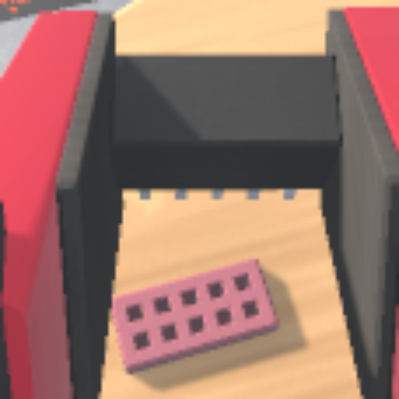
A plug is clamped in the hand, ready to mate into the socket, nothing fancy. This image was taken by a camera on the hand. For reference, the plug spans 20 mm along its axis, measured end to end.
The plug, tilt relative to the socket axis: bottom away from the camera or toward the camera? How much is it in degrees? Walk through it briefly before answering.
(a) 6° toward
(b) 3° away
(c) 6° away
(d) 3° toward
If it were straight, the plug would be seen about 25° from end-on
It's seen about 19° from end-on
Its back end leans 25 - 19 = 6° toward the camera, so its bottom points away from the camera
Answer: c

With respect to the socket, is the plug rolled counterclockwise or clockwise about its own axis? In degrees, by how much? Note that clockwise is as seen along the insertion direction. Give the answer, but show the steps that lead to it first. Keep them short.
Across its bottom, its midline runs from [140, 177] to [292, 177]
Matched to the socket, that would run from [142, 197] to [288, 158]
So it's rolled about 15° clockwise
Answer: Clockwise, 15°

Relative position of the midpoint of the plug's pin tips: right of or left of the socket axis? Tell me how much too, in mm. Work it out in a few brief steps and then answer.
Bottom at [216, 177], socket at [193, 311]
Gap along the axis ≈ 32.3 mm
Pushed straight in, it lands at [212, 285]
Its miss has a component of 18.4 px right
Scale that way ≈ 7.99 px/mm
Offset = 18.4 / 7.99 = 2.3 mm
Answer: Right, 2.3 mm

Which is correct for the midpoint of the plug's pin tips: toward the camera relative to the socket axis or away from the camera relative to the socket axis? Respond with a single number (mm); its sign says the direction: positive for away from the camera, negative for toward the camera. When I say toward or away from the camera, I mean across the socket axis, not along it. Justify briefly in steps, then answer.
Bottom at [216, 177], socket at [193, 311]
Gap along the axis ≈ 32.3 mm
Pushed straight in, it lands at [212, 285]
Its miss has a component of 25.6 px away from the camera
Scale that way ≈ 7.93 px/mm
Offset = 25.6 / 7.93 = 3.2 mm
Answer: 3.2

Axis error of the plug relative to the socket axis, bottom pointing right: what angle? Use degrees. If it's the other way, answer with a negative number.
-1
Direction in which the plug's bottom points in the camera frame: [-0.03, 0.48, 0.88]
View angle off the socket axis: 17°
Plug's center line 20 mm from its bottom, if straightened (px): [220, 74]
